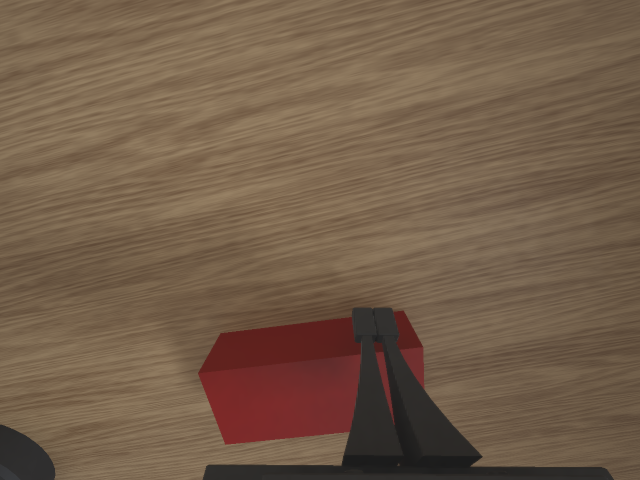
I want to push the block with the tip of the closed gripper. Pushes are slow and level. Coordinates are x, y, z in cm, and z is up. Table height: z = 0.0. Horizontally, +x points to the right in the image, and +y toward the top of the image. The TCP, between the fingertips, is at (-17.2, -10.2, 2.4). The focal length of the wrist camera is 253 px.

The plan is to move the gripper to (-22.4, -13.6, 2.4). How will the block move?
It slides, and turns counterclockwise by about 10° (seen from above).
